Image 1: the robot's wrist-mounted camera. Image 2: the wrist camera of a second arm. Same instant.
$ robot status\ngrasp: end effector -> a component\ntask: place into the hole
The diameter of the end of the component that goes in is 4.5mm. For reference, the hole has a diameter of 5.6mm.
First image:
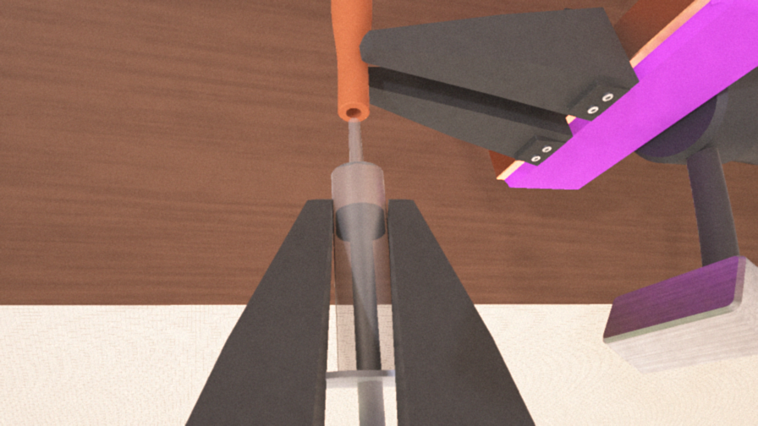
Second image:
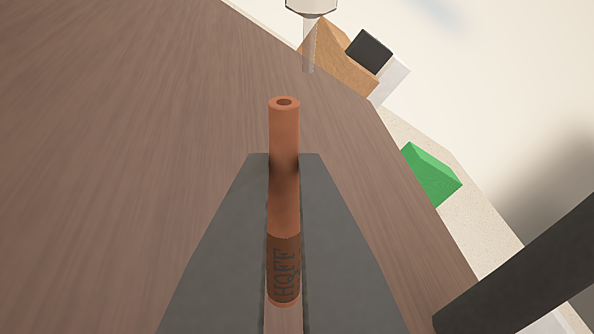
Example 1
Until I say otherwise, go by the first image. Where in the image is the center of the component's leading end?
(354, 121)
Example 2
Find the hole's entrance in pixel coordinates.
(353, 113)
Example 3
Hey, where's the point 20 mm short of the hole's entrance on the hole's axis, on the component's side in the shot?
(354, 161)
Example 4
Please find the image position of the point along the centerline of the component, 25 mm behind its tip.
(358, 188)
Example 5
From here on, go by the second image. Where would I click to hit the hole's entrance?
(284, 102)
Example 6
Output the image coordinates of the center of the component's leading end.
(307, 71)
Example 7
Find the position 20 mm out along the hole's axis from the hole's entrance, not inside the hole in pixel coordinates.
(284, 43)
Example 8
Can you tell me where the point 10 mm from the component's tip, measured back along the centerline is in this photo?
(309, 41)
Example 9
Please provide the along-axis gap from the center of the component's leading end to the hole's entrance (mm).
10.0
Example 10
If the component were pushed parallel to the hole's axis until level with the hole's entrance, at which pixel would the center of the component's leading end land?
(306, 98)
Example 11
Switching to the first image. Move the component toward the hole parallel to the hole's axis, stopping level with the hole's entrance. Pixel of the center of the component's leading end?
(353, 97)
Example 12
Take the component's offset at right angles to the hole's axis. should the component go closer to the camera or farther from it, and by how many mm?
farther from the camera, 8.3 mm
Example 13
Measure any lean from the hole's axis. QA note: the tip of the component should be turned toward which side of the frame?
Right
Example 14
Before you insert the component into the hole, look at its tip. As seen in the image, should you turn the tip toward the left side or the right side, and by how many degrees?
The right side, 2 degrees
